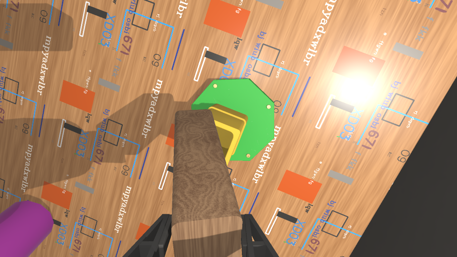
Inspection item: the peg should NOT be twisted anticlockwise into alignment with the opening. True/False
True
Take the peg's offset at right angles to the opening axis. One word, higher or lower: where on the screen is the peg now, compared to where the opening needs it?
higher
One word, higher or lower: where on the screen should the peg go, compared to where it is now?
lower
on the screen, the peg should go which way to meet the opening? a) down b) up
a
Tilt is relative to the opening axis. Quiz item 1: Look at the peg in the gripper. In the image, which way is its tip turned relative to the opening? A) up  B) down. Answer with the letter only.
A
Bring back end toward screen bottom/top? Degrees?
Toward screen top, 15°
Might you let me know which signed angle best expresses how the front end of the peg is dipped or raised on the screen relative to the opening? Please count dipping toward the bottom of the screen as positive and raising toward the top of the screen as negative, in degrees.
-15°
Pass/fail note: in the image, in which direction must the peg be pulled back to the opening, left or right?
Right
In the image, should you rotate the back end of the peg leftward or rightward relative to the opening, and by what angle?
Leftward, 18°
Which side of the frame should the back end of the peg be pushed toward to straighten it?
Left
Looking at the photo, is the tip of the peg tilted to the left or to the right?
To the left.
